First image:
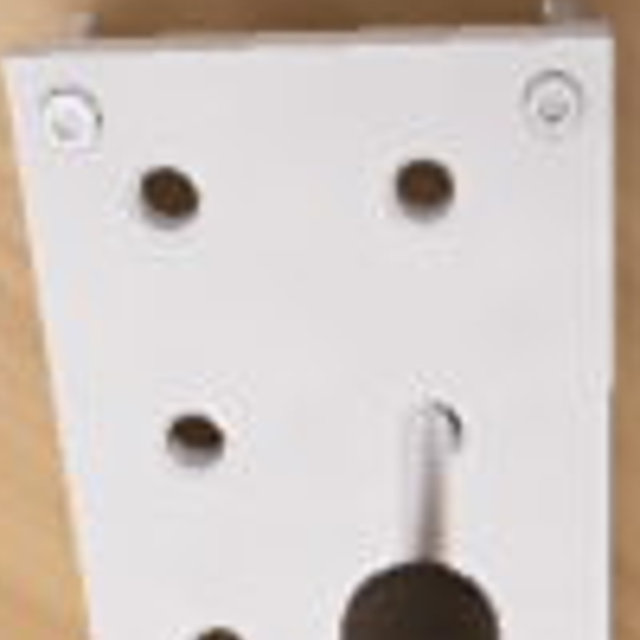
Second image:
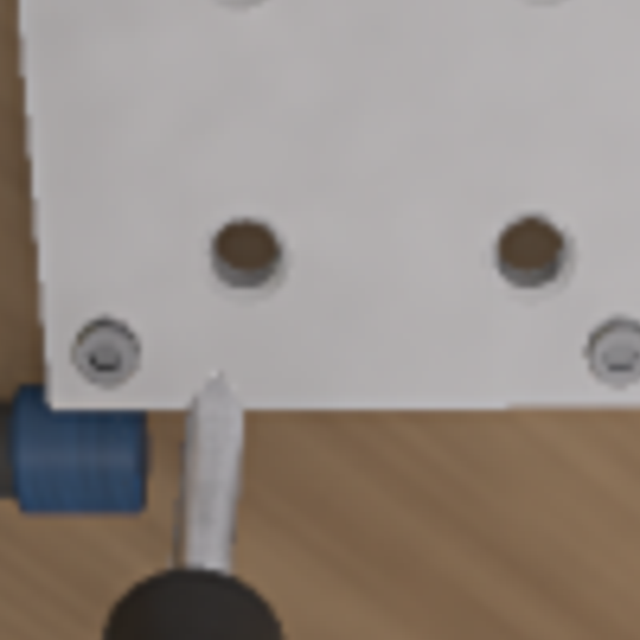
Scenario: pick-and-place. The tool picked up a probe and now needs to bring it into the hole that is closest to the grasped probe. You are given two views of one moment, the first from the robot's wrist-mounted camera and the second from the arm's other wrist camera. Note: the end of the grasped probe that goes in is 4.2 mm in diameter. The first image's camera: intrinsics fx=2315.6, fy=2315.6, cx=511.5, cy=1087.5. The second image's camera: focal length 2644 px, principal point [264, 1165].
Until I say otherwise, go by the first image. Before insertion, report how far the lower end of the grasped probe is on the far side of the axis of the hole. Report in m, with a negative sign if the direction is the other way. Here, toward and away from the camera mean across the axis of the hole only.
0.0050

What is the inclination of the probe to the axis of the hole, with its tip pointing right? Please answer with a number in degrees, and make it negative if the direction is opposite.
1
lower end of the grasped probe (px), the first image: [427, 400]
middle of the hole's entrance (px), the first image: [424, 194]
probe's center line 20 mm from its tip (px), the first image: [424, 505]
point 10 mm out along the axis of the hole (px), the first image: [424, 231]
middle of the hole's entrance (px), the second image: [244, 258]
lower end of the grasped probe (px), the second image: [219, 377]
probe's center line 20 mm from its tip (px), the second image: [207, 501]
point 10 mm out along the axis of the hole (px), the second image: [238, 305]
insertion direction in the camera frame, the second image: [0.04, -0.65, 0.76]
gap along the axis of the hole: 0.0357 m
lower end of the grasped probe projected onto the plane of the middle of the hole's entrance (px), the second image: [243, 200]
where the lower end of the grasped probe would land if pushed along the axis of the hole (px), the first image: [426, 246]

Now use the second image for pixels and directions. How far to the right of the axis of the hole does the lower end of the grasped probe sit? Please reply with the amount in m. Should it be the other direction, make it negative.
-0.0007
